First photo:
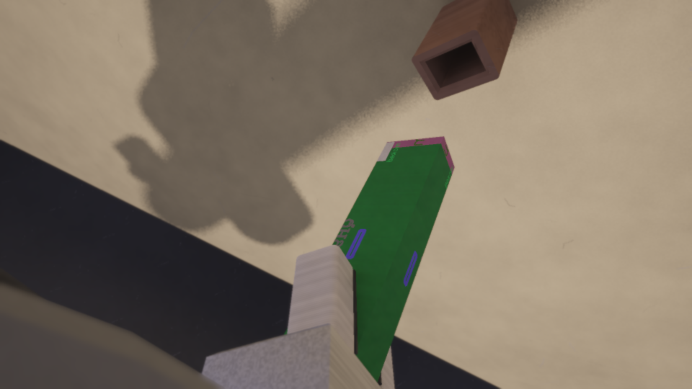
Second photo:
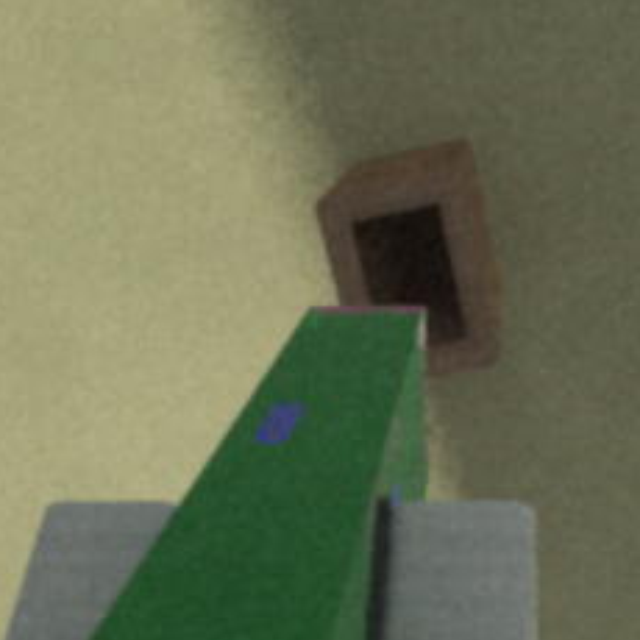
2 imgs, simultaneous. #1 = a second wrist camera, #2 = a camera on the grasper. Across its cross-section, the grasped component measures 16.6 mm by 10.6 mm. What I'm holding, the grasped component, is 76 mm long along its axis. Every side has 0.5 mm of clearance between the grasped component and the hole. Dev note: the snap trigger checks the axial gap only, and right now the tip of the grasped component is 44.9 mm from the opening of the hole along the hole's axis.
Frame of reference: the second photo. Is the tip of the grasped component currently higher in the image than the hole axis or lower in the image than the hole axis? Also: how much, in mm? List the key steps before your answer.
Leading end at (372, 392), hole at (409, 284)
Gap along the axis ≈ 44.9 mm
Pushed straight in, it lands at (406, 296)
Its miss has a component of 12.0 px down in the image
Scale that way ≈ 7.98 px/mm
Offset = 12.0 / 7.98 = 1.5 mm
So: lower, 1.5 mm
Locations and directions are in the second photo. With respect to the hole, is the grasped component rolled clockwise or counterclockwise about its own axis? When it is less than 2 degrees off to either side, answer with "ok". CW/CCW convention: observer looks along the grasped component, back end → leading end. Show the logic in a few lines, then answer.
Across its leading end, its midline runs from (323, 392) to (420, 392)
Matched to the hole, that would run from (325, 401) to (419, 382)
So it's rolled about 12° clockwise
So: clockwise
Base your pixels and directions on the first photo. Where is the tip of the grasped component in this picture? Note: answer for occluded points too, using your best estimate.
(421, 152)
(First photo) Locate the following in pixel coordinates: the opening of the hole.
(454, 68)
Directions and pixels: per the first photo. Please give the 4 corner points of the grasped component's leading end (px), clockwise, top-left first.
(390, 142), (442, 136), (452, 163), (401, 167)
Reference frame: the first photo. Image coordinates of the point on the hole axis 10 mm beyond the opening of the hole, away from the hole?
(446, 83)
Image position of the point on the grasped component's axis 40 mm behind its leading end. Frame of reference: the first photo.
(368, 269)
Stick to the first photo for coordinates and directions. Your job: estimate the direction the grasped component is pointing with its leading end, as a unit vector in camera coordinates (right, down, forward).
[0.39, -0.70, 0.60]
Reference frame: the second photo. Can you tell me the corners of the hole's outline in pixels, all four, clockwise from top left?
(348, 223), (438, 203), (468, 342), (382, 360)
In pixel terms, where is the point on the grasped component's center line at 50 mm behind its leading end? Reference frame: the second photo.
(291, 619)
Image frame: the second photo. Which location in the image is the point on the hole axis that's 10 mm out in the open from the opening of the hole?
(403, 300)
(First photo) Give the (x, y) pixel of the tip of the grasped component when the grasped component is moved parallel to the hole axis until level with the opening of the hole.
(458, 68)
